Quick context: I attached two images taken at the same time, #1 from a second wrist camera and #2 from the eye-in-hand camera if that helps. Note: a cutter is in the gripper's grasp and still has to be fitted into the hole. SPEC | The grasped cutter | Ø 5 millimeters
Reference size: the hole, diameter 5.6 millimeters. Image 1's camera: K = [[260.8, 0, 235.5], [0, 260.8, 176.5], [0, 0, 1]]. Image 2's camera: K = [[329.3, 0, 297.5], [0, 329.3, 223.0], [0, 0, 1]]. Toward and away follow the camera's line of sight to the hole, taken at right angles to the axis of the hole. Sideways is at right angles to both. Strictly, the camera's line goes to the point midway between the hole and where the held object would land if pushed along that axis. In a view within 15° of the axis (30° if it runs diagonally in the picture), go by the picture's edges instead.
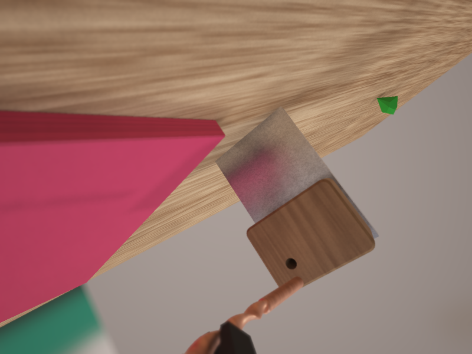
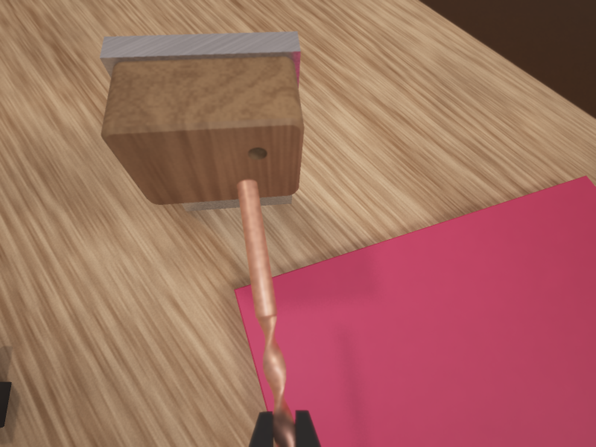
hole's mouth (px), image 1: [291, 263]
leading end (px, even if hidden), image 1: [298, 282]
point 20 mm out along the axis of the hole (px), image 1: [281, 279]
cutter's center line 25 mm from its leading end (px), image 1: [273, 299]
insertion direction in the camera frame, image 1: [0.40, -0.02, 0.92]
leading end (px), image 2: [246, 182]
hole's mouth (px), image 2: [257, 153]
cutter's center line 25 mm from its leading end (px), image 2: [261, 281]
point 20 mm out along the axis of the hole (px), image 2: [261, 216]
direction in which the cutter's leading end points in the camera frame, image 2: [-0.18, -0.95, 0.24]
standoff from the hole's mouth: 13 mm
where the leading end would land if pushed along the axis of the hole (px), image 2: [244, 140]
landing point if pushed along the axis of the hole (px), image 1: [303, 271]
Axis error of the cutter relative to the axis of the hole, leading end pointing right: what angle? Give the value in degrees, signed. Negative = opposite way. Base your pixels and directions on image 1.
+12
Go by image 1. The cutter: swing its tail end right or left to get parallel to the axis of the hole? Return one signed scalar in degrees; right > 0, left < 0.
+12
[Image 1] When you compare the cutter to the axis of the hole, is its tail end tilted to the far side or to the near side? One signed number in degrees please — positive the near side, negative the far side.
+1
